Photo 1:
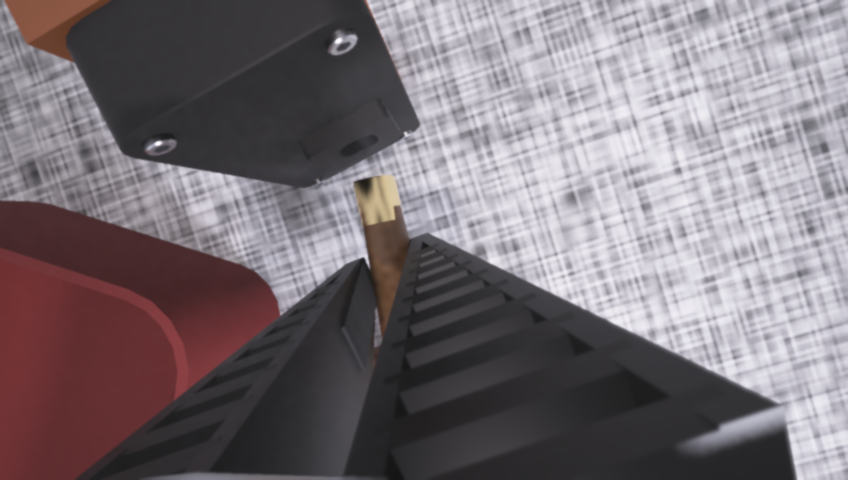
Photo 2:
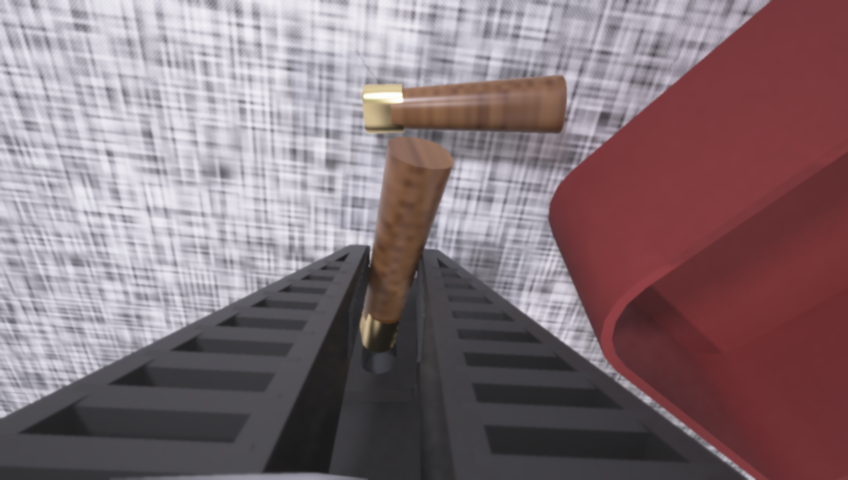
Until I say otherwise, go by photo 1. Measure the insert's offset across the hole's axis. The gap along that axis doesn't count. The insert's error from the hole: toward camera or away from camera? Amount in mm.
Toward camera, 1.8 mm.
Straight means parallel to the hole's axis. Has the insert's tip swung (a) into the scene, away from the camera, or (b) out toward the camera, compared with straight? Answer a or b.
b
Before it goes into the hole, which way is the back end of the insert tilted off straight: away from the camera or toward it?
The back end is tilted 3° away from the camera.
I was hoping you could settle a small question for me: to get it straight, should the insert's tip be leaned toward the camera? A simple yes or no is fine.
No
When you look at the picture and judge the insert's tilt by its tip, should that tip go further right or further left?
The tip should go further left.
